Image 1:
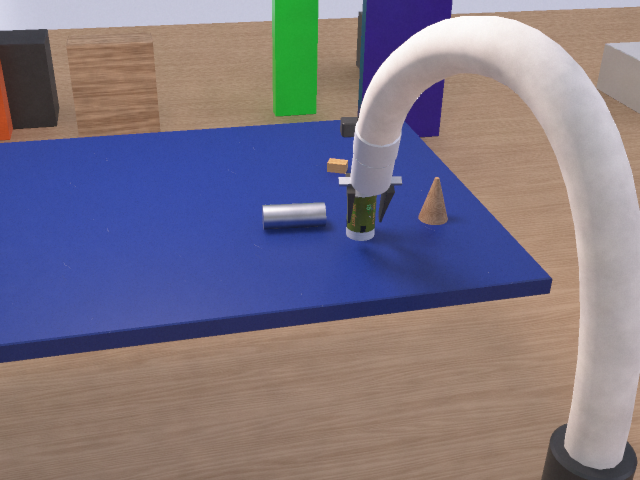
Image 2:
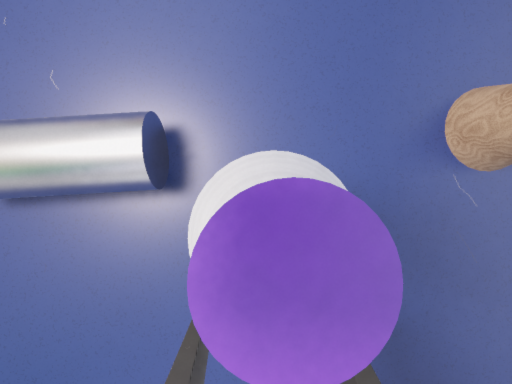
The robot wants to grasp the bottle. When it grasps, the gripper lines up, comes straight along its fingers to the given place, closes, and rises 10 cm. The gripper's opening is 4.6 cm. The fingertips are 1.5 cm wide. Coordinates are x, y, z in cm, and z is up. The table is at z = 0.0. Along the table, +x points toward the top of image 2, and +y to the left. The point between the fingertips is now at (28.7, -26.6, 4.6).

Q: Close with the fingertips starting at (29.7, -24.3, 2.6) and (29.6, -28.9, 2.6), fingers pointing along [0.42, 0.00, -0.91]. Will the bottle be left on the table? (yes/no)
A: yes
